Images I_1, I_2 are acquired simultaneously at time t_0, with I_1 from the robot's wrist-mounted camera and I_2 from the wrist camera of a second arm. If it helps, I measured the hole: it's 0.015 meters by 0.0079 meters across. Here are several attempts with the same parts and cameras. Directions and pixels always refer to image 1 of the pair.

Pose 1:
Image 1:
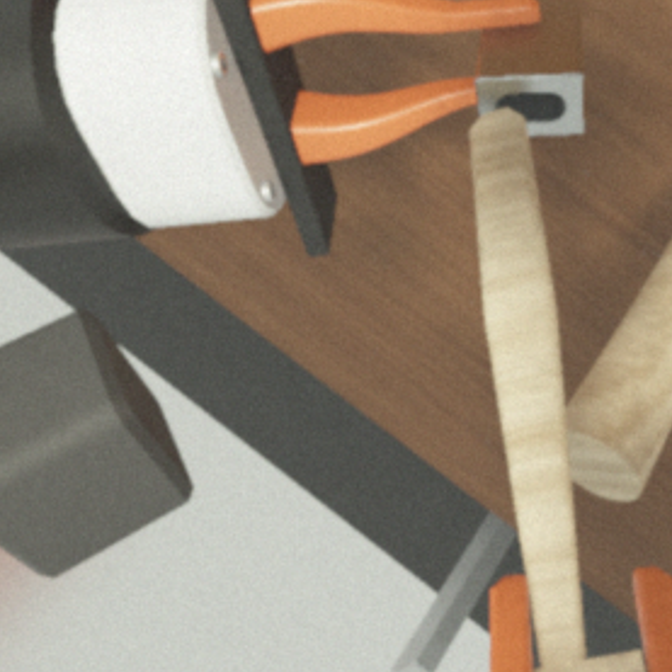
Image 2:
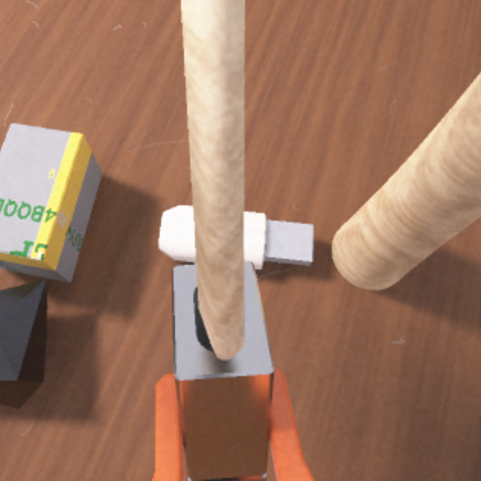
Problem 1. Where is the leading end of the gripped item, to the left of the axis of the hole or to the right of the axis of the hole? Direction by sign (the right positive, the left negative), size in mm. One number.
-7.1
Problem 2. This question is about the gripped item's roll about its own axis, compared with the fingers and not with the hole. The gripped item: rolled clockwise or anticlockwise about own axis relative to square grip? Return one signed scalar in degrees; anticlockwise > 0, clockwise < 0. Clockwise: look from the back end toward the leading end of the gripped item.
12
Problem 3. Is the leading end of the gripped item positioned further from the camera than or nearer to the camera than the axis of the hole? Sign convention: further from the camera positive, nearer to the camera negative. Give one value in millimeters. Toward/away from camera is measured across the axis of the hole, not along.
0.7
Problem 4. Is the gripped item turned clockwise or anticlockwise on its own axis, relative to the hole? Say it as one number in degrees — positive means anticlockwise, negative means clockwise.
11
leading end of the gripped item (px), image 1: x=496, y=116
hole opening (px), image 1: x=530, y=107
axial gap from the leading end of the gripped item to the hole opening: 2.7 mm

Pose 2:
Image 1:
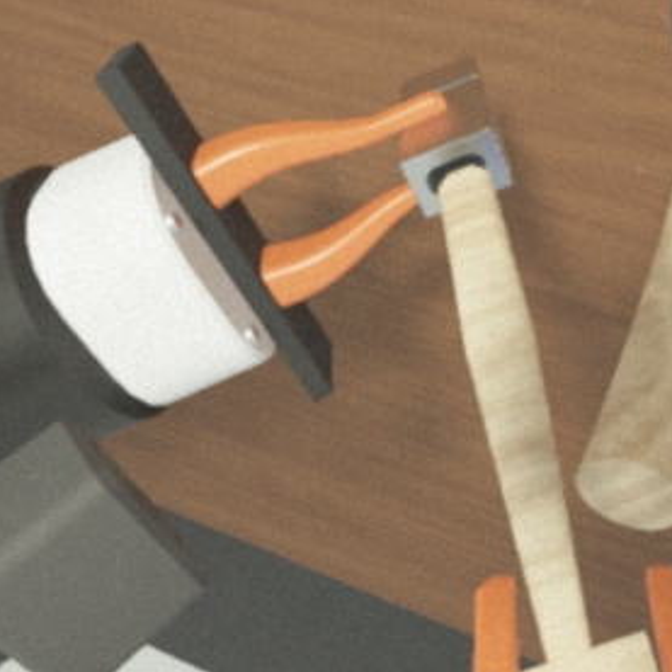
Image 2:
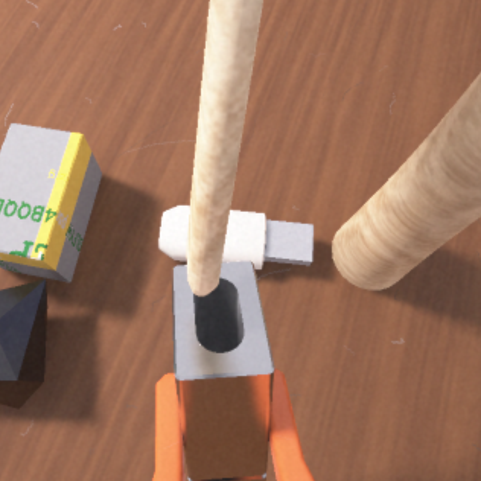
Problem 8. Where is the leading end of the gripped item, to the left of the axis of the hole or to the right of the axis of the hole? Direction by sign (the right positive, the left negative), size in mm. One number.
1.2
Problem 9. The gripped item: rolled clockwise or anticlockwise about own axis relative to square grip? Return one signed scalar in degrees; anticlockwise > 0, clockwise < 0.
15
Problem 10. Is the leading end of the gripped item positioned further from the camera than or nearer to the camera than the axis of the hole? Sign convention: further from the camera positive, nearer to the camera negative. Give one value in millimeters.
-3.0
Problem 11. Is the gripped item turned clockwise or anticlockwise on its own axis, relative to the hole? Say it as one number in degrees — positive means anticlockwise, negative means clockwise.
-1
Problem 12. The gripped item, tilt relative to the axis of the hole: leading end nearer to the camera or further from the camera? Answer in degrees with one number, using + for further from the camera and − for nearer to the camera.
-7
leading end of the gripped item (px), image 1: x=462, y=175
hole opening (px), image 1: x=457, y=175
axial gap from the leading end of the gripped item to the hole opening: 6.7 mm
